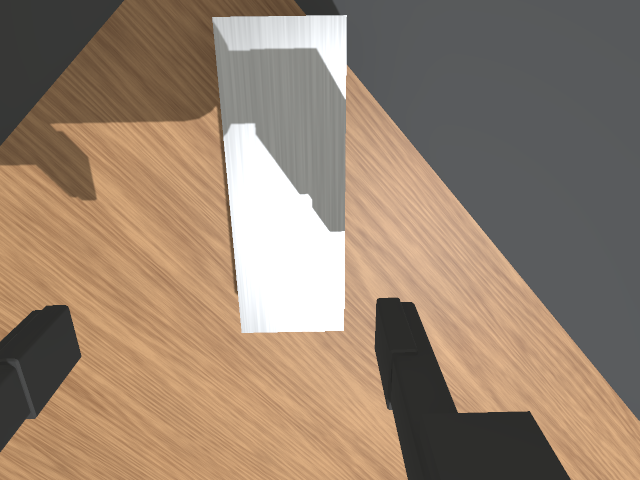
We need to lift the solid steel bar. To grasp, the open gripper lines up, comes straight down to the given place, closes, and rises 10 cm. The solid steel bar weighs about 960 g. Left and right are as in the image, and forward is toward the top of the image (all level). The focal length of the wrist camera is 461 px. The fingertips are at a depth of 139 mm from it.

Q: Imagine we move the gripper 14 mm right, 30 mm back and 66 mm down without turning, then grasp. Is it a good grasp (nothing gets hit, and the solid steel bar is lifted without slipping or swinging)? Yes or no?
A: No
